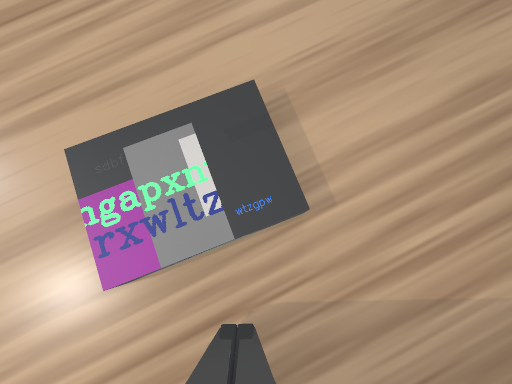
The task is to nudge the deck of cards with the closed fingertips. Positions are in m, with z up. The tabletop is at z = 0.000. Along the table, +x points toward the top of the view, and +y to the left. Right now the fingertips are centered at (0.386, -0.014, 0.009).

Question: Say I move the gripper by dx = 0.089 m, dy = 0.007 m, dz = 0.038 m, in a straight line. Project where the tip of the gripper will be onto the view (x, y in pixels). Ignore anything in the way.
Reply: (208, 74)

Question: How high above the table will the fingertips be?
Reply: 0.047 m

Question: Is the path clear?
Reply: Yes

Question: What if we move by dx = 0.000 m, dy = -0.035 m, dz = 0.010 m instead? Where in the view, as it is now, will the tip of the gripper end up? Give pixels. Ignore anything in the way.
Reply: (332, 345)
